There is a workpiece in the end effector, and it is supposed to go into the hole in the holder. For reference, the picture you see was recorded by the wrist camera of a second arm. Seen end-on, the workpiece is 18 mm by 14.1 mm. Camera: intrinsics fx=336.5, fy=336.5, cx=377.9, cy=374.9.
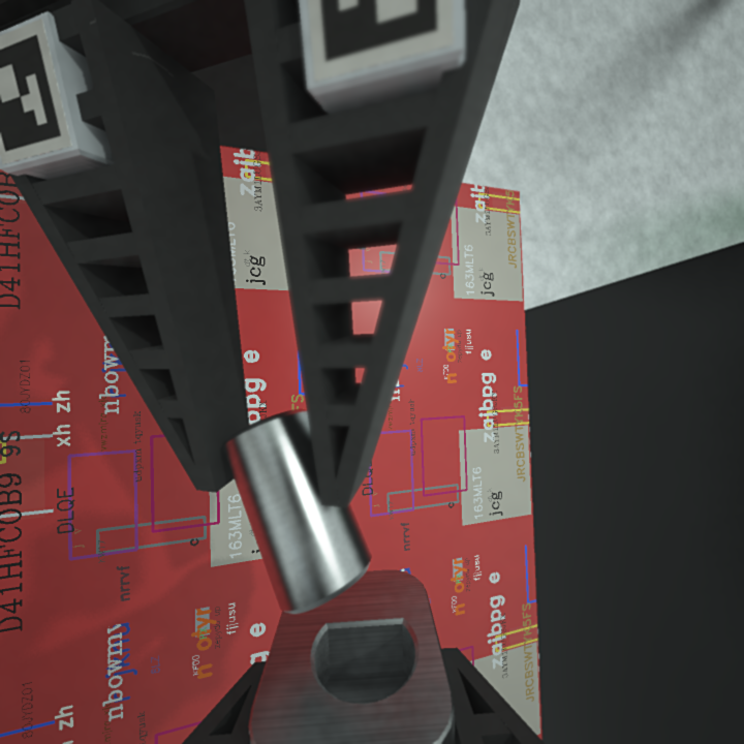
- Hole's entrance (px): x=365, y=647
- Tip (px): x=329, y=584
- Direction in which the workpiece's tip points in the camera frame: [0.42, 0.89, -0.19]
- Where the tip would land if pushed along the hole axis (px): x=333, y=647
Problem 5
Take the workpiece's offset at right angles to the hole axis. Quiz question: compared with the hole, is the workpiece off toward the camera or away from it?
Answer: Away from it
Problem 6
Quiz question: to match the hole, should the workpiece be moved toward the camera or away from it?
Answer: Toward it
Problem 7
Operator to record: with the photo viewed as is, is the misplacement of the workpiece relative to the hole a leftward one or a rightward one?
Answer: Leftward
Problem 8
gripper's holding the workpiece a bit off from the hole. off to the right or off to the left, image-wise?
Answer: to the left
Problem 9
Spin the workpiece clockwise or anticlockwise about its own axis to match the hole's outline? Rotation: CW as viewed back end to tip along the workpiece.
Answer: Anticlockwise
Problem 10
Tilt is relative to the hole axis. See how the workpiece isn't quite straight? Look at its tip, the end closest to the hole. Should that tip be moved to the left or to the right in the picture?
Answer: Left
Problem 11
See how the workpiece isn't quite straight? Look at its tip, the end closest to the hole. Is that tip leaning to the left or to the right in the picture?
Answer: Right
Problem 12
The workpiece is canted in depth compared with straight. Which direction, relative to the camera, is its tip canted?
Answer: Toward the camera
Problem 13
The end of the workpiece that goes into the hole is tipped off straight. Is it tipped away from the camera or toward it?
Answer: toward
